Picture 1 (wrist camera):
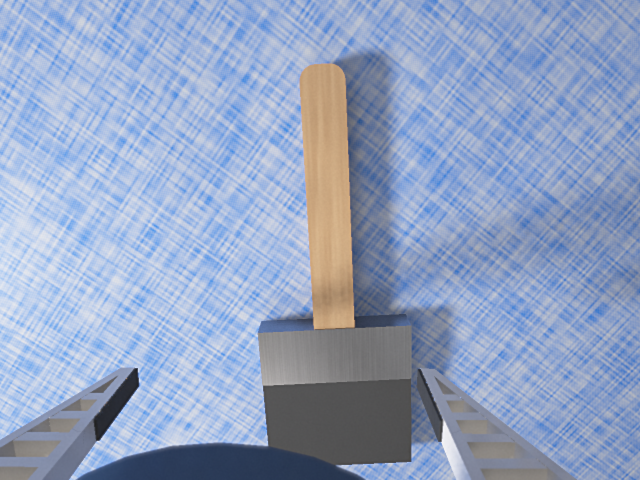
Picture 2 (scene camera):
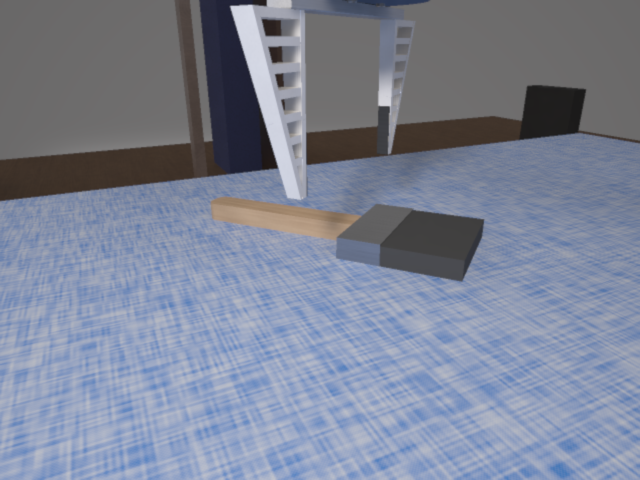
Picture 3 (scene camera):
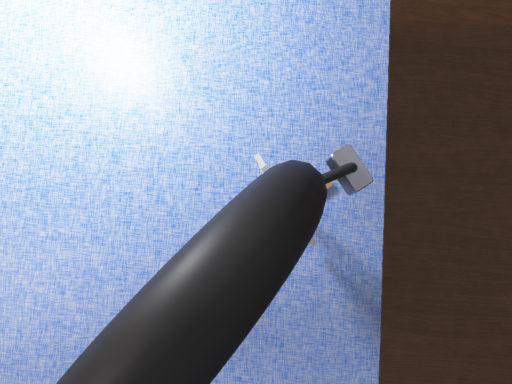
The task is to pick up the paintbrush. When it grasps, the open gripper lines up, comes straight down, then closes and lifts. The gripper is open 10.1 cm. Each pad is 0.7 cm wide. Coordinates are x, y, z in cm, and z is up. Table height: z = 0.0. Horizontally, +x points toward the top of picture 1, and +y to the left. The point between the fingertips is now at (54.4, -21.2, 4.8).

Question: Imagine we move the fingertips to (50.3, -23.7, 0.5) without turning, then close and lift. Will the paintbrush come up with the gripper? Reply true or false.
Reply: true

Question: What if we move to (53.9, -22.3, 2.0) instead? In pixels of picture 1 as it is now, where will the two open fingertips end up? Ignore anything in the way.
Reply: (191, 351) and (427, 352)

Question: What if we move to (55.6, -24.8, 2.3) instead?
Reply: (247, 317) and (491, 318)
